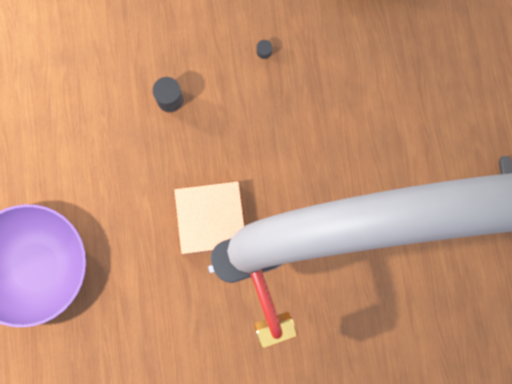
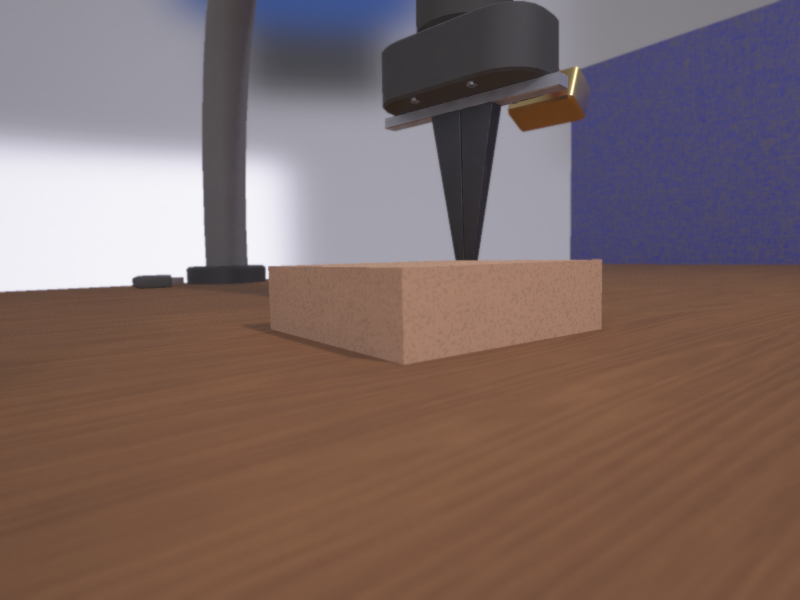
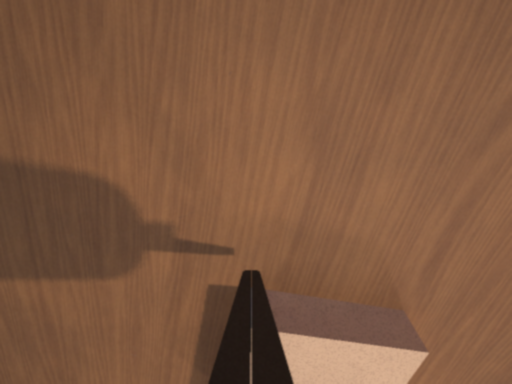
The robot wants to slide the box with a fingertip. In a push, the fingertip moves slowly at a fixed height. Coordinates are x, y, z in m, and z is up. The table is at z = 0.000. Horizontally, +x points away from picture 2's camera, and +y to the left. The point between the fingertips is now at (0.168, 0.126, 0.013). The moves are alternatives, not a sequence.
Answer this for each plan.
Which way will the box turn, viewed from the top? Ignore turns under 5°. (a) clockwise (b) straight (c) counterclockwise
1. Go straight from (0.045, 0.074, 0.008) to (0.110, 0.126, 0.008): c
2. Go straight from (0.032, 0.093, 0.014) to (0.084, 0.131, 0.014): c
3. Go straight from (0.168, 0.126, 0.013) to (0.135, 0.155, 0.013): c
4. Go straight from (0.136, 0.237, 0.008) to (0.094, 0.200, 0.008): c
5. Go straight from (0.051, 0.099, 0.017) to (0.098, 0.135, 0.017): c
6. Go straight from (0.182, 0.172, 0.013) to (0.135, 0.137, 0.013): a
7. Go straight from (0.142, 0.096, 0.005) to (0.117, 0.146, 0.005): c
